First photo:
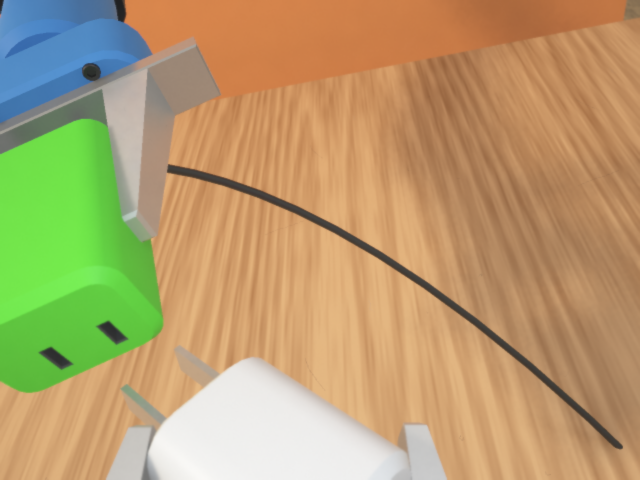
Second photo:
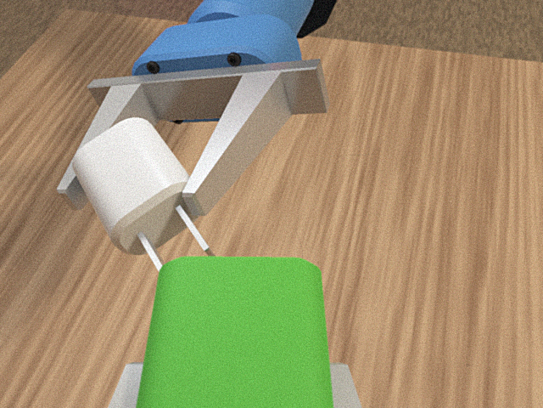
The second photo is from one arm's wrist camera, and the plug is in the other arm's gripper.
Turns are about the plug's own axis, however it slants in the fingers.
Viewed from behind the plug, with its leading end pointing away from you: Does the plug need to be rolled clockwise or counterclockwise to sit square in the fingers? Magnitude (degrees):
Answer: clockwise, 9°

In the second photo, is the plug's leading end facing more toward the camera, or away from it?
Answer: toward

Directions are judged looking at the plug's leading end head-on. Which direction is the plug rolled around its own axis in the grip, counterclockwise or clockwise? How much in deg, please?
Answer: clockwise, 9°
